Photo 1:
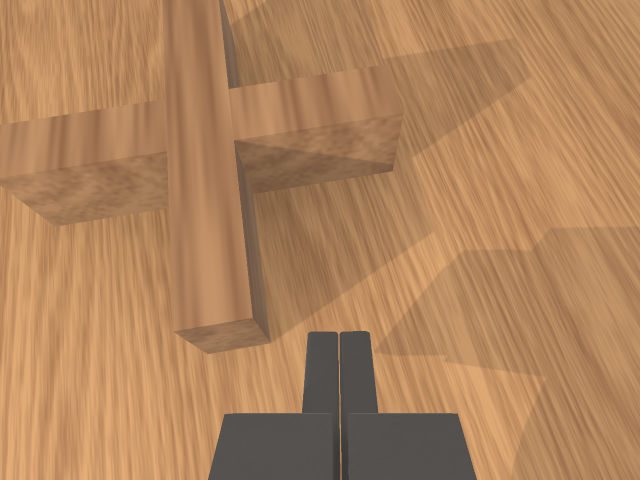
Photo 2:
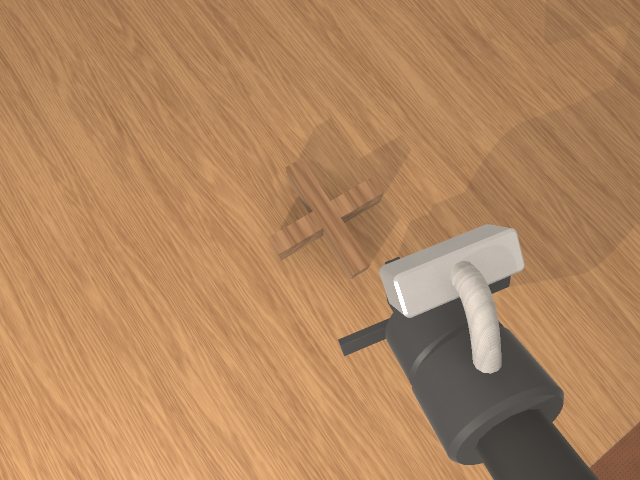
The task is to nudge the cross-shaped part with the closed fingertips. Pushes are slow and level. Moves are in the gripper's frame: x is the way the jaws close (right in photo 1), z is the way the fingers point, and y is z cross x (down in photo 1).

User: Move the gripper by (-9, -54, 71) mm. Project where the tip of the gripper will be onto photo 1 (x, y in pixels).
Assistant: (302, 37)

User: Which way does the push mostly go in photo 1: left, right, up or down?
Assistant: up

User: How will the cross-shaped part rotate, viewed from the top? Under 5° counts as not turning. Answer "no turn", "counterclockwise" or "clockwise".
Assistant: counterclockwise
